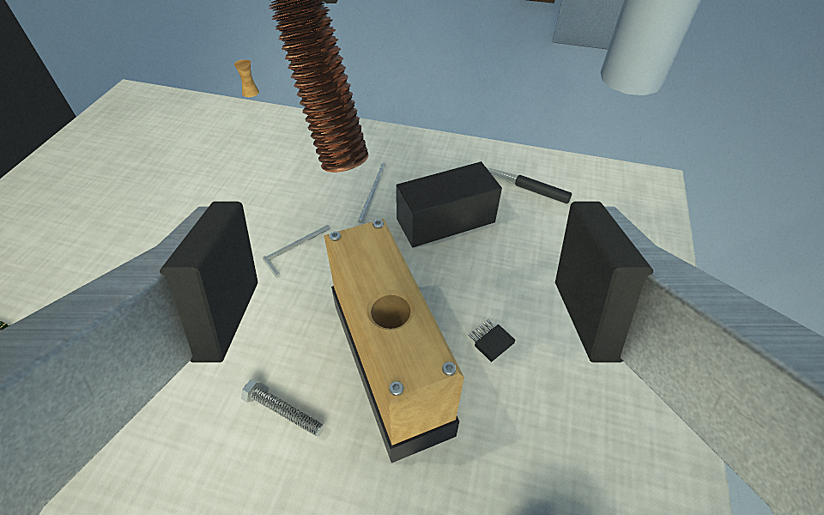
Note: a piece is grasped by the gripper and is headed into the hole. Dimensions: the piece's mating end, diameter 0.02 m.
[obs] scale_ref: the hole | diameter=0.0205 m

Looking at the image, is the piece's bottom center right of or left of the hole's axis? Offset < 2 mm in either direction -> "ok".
left
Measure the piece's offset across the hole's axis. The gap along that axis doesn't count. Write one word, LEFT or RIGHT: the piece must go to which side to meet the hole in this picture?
RIGHT
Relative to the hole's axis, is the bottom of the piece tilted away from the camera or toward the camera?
toward
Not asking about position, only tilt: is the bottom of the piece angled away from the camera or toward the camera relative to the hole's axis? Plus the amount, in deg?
toward, 17°
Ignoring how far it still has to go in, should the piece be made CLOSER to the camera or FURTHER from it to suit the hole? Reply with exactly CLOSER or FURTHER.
CLOSER
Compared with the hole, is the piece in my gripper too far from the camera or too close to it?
It's too far from the camera.
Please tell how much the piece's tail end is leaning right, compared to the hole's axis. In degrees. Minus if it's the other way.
-10
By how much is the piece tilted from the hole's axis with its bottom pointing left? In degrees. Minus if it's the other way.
-10
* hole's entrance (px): (390, 309)
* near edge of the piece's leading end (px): (344, 171)
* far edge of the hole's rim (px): (388, 292)
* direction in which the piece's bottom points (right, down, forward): [0.21, 0.81, 0.54]
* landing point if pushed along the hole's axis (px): (361, 287)
